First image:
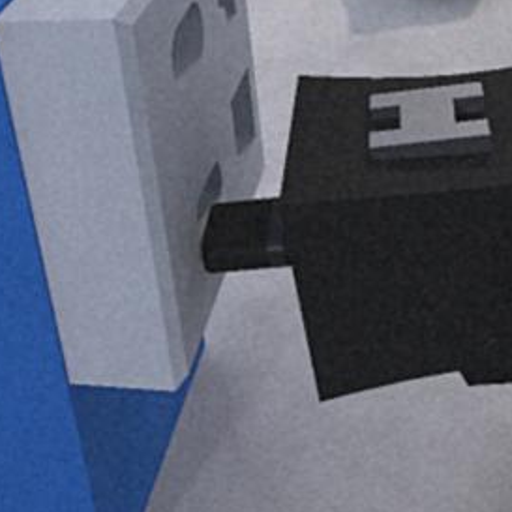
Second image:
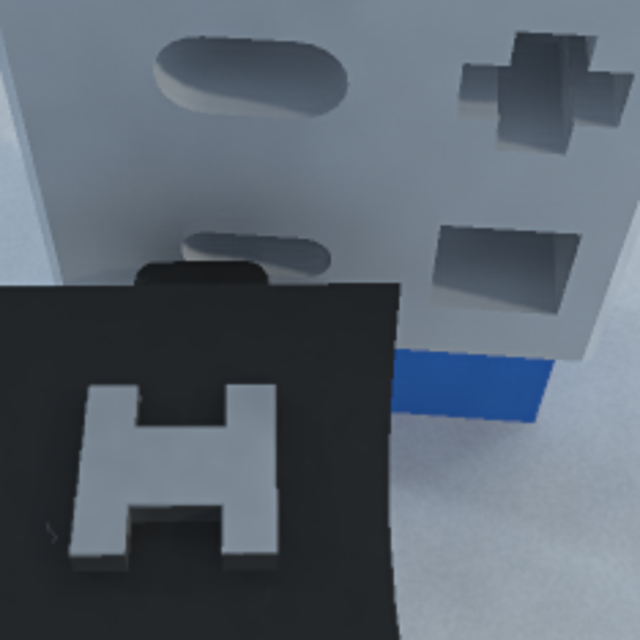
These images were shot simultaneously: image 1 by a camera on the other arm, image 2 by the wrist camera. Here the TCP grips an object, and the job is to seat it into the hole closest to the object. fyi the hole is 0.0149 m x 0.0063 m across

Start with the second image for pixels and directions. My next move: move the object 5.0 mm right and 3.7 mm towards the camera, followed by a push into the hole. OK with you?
Not yet. Swing the object's back end 5° left and 6° away from the camera, pivoting on its tip. Then make that move, and push it straight in.
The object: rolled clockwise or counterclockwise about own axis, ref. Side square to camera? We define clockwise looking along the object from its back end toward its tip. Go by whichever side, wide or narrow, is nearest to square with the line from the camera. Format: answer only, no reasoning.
Counterclockwise
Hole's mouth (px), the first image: [209, 198]
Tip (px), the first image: [209, 237]
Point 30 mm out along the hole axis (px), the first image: [422, 203]
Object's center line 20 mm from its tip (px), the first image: [351, 224]
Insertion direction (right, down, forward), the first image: [-0.96, 0.01, 0.28]
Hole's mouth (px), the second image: [256, 255]
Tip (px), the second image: [202, 277]
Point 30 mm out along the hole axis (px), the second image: [221, 536]
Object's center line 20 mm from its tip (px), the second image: [194, 444]
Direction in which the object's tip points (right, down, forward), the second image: [-0.01, -0.75, 0.66]
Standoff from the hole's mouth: 0.9 mm
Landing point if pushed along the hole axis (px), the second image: [203, 270]
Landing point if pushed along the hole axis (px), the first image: [203, 237]
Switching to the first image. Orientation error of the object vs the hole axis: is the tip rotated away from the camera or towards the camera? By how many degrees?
2° towards
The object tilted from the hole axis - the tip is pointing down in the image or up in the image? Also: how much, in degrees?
7° down
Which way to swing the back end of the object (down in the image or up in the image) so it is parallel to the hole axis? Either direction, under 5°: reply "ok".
Down
